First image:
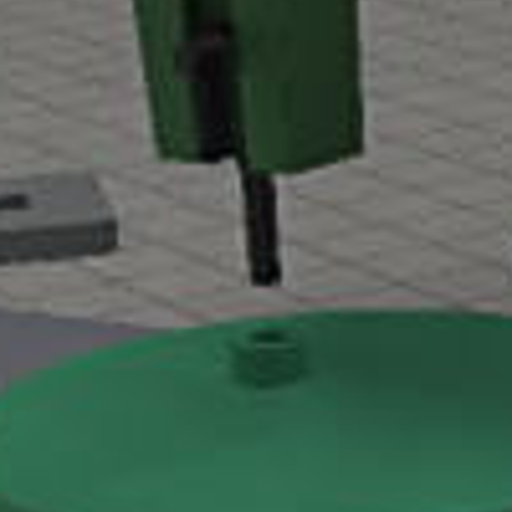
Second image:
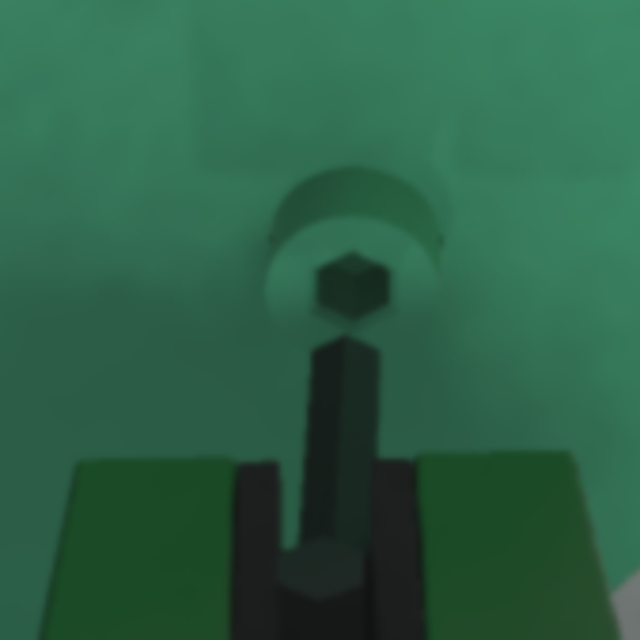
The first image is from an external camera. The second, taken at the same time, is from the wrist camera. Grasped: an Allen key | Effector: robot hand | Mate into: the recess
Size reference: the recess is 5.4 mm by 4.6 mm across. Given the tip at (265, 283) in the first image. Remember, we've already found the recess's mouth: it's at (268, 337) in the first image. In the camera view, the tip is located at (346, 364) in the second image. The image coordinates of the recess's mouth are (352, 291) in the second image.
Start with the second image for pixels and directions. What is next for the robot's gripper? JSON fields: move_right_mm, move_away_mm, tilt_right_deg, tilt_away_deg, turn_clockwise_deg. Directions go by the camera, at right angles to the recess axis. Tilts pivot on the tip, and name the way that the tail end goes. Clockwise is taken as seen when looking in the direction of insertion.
{"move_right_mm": 0.2, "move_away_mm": 0.0, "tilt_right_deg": 0, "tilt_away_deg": 0, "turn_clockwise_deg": 0}
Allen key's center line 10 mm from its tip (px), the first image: (260, 215)
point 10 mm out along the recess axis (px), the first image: (263, 269)
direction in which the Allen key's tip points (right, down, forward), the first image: [0.04, 0.95, 0.31]
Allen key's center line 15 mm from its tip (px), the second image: (338, 518)
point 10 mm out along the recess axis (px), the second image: (348, 384)
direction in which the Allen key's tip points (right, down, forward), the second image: [0.05, -0.39, 0.92]
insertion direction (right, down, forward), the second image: [0.04, -0.40, 0.92]
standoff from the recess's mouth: 7.9 mm
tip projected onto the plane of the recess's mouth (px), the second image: (349, 291)
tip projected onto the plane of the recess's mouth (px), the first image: (269, 337)
